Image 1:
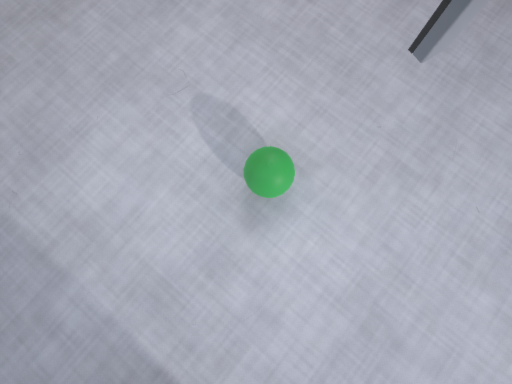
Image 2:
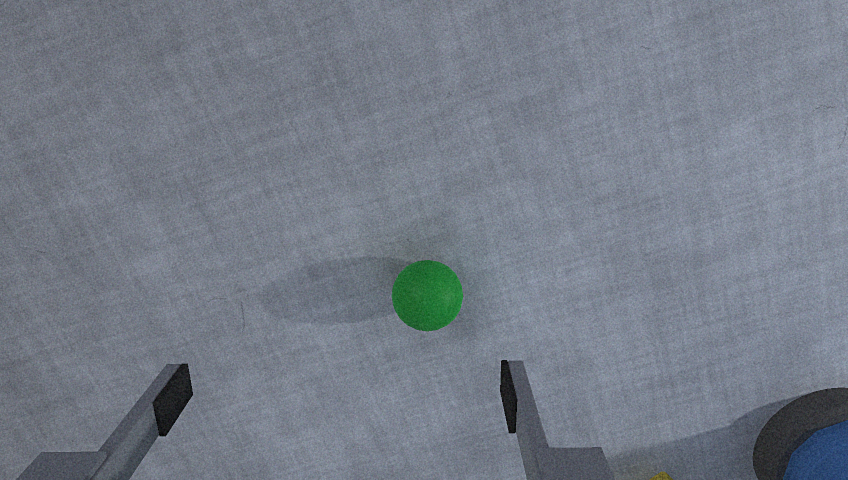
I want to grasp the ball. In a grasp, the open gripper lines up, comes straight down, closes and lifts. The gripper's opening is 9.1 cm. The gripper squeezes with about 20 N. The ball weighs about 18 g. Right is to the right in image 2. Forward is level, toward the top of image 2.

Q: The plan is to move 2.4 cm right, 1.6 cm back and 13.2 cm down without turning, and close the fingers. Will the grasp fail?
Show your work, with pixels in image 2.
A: Open fingertips: (338, 263) and (513, 261)
Their height above the table: 2.3 cm
Way in: clear.
The fingers overlap it by 0.8 cm from their tips.
They only catch its edge, so the first finger pushes it aside.
Answer: Yes.
